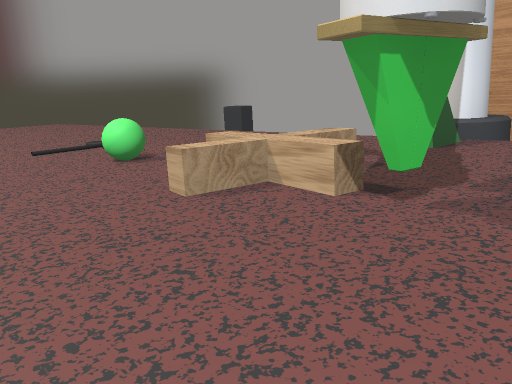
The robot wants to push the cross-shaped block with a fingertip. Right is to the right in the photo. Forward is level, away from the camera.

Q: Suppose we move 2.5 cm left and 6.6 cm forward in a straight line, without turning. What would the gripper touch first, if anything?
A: The cross-shaped block
